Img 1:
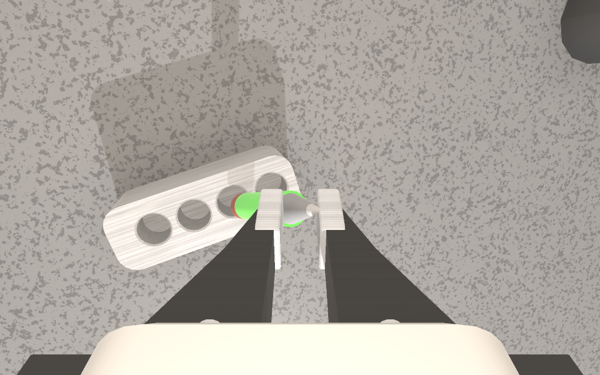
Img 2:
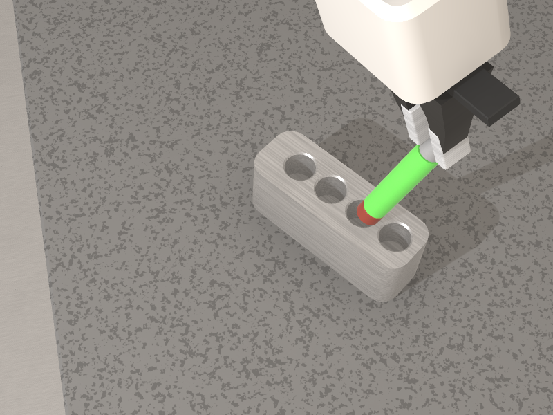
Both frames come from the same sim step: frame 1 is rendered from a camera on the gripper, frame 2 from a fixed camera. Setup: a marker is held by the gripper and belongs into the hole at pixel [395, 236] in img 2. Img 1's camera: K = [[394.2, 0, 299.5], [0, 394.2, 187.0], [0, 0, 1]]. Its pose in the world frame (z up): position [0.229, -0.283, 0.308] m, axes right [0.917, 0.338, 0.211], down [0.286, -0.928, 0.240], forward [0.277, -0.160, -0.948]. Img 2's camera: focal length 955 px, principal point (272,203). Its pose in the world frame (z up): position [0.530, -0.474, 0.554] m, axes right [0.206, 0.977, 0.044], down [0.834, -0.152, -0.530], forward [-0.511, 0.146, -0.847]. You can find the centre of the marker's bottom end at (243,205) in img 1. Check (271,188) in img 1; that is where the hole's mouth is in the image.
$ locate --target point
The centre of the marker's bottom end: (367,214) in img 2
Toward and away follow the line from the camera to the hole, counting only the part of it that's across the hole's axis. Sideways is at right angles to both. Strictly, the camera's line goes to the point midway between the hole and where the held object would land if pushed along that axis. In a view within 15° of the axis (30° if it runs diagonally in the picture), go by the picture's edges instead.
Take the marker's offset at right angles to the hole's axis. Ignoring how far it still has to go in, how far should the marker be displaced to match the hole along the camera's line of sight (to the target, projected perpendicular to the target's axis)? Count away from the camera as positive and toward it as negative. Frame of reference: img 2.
-5.8 mm

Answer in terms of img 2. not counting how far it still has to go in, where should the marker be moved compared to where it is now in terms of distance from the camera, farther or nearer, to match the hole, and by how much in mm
nearer, 5.8 mm

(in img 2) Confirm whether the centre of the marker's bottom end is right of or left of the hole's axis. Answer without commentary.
left

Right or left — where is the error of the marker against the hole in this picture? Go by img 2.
Left

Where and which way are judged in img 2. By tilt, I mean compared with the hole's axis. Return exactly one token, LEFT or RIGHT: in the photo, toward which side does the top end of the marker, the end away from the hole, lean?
RIGHT
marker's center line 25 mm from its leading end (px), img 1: (256,206)
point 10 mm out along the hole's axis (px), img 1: (274,192)
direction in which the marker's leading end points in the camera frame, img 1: [-0.40, 0.03, 0.91]
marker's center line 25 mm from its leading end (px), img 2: (387,194)
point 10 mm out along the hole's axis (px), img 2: (397,227)
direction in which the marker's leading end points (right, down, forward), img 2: [-0.36, 0.46, 0.81]
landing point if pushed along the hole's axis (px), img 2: (366,219)
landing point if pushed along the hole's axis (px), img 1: (242,203)
